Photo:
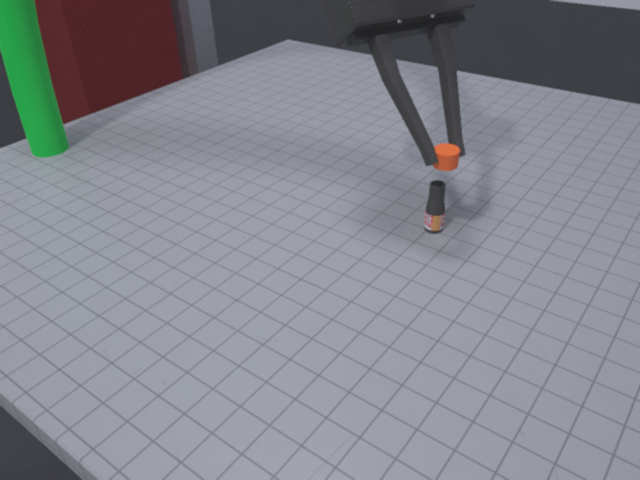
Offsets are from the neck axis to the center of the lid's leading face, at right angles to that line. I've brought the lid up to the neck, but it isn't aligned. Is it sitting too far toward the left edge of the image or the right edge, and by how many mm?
The right edge, 4.9 mm
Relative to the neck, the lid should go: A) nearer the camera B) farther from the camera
B
